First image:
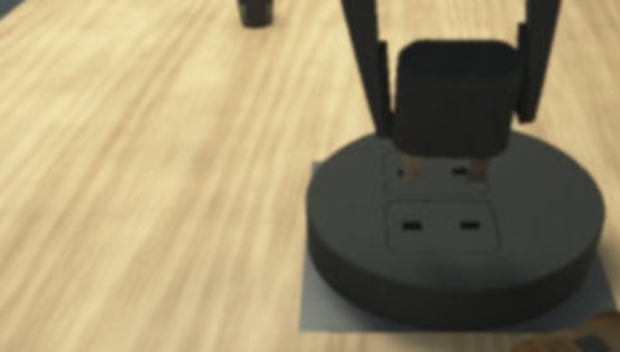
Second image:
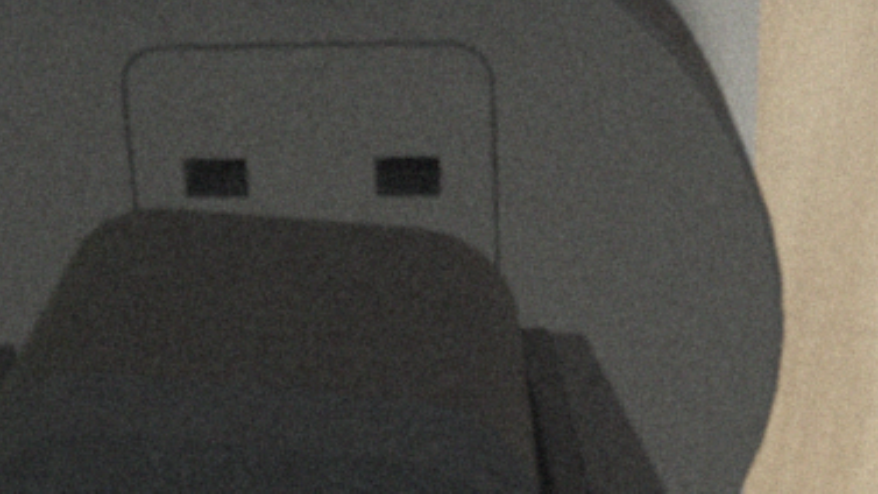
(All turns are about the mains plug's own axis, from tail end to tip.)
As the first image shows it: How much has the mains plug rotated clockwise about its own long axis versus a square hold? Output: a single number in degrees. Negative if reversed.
3

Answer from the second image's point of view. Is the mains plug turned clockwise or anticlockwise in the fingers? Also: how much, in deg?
3° clockwise

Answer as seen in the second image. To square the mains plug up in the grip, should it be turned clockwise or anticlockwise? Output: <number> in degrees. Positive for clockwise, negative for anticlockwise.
-3

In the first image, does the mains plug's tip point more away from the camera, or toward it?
Away
